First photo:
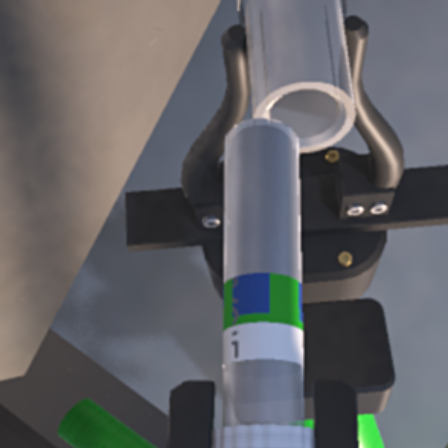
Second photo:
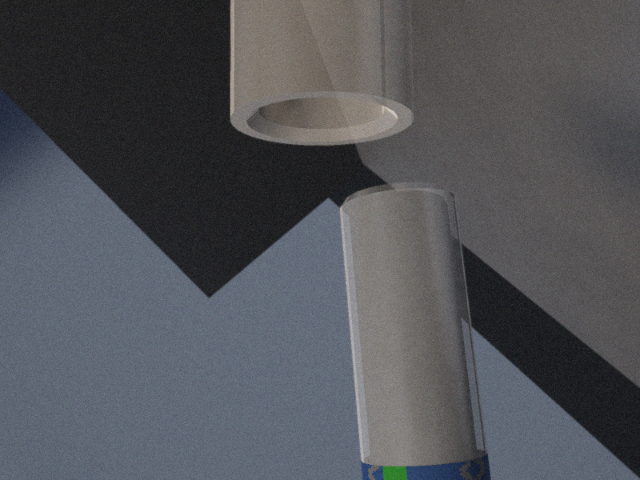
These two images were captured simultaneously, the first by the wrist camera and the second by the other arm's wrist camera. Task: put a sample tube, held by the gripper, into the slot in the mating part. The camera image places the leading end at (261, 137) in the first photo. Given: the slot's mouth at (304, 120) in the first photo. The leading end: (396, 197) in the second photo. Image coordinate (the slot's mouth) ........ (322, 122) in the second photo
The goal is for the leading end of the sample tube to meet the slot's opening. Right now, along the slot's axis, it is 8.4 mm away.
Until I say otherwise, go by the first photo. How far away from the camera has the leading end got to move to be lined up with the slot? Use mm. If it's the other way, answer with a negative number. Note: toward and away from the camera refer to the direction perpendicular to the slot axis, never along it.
+6.3

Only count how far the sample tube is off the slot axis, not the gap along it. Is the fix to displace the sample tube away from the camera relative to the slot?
Yes

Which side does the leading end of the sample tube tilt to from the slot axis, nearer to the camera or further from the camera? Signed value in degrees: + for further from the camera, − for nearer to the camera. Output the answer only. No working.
-5

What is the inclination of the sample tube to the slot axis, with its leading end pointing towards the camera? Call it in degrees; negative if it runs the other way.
+5

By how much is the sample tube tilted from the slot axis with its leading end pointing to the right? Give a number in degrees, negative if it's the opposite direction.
+4

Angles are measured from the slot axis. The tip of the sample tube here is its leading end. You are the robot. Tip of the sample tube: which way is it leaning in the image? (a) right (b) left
a

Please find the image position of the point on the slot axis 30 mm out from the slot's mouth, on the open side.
(317, 241)

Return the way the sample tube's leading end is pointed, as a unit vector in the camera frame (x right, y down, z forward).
[-0.01, -0.97, 0.23]

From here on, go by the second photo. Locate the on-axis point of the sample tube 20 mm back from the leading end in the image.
(412, 353)

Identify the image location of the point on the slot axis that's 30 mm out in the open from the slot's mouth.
(324, 371)

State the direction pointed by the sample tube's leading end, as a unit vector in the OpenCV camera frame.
[-0.08, -0.98, 0.20]

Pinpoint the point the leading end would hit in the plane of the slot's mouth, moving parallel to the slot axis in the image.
(394, 134)

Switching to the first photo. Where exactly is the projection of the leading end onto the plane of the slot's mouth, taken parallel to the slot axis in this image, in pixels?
(258, 104)

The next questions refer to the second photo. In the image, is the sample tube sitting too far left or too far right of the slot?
Right
